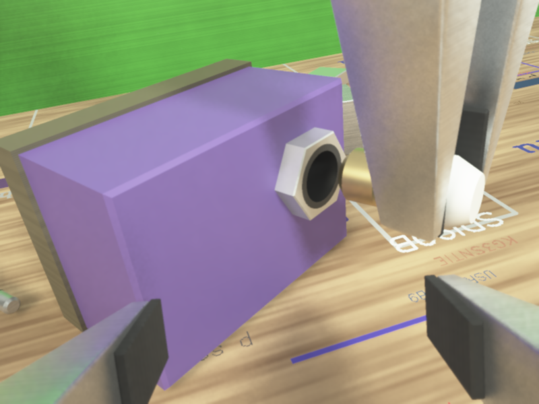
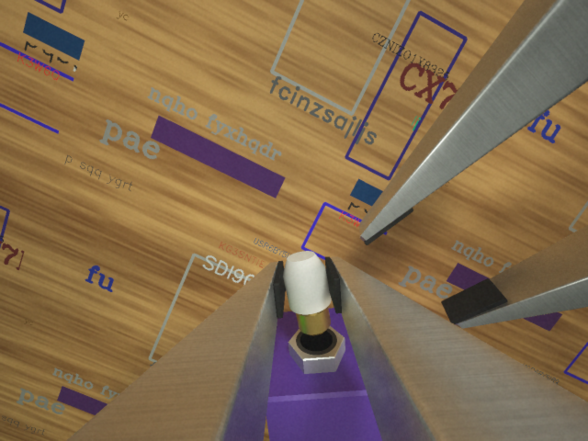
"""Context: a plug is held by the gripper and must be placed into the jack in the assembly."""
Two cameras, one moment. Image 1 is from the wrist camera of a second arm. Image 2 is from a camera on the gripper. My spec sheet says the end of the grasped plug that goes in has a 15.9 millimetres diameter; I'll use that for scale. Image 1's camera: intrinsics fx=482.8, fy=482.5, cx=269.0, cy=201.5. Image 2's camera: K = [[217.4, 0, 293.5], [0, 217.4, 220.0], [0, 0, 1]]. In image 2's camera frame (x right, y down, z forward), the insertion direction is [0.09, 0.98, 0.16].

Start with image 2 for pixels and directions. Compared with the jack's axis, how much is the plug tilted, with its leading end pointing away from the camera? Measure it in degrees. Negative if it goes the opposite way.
0
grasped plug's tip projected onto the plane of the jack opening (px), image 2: [316, 344]
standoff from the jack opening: 9.2 mm

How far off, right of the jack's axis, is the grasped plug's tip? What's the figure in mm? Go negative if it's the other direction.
0.1
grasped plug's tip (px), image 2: [315, 327]
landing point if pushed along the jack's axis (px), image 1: [322, 166]
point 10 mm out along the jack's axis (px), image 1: [349, 184]

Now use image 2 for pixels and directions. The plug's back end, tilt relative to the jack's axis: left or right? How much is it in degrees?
6° left

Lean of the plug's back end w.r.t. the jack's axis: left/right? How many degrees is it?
6° left
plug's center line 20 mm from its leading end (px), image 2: [307, 290]
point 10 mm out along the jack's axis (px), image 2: [314, 321]
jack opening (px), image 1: [322, 176]
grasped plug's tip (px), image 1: [347, 172]

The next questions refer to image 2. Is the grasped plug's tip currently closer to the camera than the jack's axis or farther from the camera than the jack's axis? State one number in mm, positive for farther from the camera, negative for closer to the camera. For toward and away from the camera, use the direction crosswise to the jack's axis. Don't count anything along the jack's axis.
-3.6

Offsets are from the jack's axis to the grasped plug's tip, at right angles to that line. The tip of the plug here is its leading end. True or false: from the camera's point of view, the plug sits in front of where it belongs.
True
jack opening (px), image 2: [316, 339]
